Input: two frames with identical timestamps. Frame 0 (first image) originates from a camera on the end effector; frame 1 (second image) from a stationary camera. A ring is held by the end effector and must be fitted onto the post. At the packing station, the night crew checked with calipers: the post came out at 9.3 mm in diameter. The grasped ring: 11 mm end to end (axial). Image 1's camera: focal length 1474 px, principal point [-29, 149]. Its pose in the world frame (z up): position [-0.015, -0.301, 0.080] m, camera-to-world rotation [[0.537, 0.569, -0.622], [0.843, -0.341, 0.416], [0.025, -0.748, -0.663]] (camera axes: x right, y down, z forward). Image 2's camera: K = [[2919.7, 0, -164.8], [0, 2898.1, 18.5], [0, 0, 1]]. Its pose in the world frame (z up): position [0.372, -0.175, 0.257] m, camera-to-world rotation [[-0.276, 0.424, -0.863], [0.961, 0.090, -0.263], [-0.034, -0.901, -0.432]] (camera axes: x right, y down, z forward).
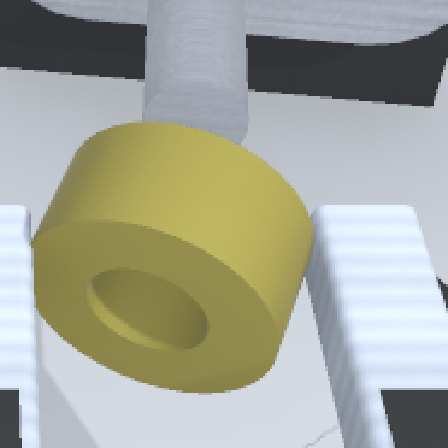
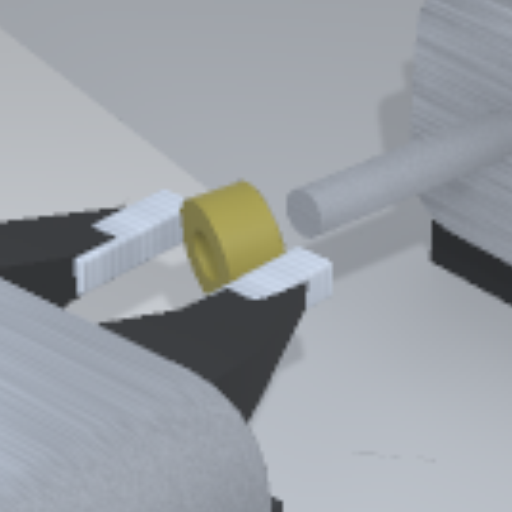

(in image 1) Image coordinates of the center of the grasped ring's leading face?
[188, 210]

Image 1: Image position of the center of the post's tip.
[195, 123]

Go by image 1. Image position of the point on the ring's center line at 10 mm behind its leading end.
[150, 301]

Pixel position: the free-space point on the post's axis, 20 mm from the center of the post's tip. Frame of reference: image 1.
[194, 287]

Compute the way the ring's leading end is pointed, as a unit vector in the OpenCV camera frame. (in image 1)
[0.39, -0.71, 0.59]

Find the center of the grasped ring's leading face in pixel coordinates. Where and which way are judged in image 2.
[262, 236]

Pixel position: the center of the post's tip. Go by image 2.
[303, 213]

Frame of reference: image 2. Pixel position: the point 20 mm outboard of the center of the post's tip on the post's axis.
[219, 248]

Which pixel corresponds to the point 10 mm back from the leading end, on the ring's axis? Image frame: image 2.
[210, 254]

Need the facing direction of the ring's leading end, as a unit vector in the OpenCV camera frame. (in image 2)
[0.93, -0.30, 0.20]

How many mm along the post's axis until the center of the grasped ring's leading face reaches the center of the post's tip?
10 mm

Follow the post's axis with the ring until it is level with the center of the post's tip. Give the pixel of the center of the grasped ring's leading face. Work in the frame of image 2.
[302, 220]

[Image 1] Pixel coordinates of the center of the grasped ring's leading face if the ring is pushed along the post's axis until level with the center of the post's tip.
[189, 135]

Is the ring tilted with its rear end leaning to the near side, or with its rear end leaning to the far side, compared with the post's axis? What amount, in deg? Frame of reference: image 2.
far side, 18 degrees

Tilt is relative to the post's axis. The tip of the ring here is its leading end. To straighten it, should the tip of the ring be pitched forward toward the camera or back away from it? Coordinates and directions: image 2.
The tip should be pitched back away from the camera.

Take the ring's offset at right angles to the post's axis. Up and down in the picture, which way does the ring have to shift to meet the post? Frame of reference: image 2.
Up

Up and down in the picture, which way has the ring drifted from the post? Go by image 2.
Down

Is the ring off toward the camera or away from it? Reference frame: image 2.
away

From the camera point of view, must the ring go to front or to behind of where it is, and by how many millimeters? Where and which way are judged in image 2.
To front, 1 mm

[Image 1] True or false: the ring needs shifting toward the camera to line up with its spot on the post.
True

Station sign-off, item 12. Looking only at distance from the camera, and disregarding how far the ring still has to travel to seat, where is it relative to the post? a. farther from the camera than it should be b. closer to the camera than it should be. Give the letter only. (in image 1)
a

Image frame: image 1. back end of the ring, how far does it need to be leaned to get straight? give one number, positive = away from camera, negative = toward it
-7°
